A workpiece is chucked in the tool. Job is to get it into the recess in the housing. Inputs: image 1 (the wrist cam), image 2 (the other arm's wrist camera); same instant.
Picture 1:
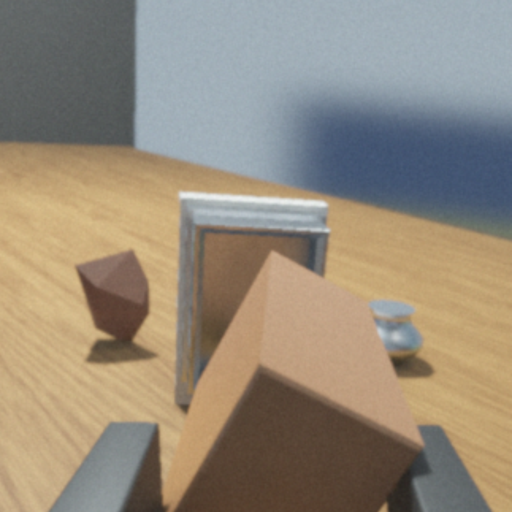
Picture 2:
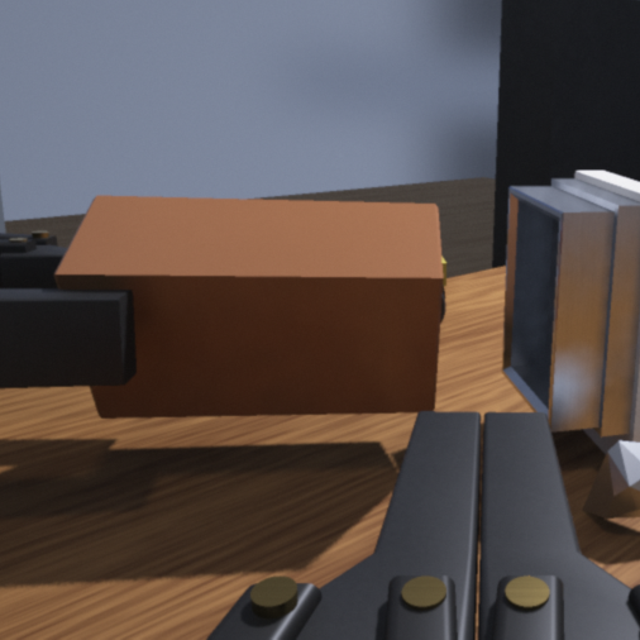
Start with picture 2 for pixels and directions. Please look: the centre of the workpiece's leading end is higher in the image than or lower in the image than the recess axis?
lower
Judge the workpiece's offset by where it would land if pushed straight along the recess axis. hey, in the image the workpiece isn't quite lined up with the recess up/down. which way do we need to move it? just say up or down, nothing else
up
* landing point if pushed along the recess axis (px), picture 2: [532, 304]
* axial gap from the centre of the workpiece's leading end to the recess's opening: 28.2 mm
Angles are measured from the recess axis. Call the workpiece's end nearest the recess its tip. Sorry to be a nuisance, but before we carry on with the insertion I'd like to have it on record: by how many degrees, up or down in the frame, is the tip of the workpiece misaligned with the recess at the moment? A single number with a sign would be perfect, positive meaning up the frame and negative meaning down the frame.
-3°
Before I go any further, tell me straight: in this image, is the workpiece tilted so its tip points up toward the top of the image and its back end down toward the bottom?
No
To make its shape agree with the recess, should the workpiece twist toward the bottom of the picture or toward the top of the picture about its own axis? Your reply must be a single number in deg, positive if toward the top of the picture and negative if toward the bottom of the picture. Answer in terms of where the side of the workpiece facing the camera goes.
+24
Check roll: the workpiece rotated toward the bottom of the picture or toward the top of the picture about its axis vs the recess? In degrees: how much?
down, 24°
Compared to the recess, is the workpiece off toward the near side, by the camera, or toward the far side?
Toward the near side, 3.6 mm.
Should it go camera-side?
No.
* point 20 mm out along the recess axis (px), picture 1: [265, 334]
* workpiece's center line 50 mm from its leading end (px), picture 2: [249, 308]
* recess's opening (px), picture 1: [257, 314]
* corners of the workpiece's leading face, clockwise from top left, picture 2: [438, 208], [443, 278], [435, 408], [431, 333]
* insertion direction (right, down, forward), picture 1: [-0.20, -0.33, 0.92]
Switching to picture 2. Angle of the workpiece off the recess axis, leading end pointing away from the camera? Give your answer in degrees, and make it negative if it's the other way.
-9
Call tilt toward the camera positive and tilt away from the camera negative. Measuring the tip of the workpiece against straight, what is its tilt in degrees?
+9°
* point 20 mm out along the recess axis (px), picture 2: [461, 305]
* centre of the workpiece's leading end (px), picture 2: [436, 309]
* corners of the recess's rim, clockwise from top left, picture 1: [205, 234], [318, 240], [304, 385], [198, 385]
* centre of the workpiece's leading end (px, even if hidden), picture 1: [280, 342]
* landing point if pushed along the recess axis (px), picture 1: [268, 313]
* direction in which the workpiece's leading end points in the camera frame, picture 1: [-0.03, -0.31, 0.95]
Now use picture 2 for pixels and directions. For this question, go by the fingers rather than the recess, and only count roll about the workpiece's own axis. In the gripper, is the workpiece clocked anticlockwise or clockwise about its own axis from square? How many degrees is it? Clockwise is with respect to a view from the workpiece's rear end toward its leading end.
clockwise, 28°
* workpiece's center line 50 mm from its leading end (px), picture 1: [278, 417]
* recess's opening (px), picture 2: [528, 302]
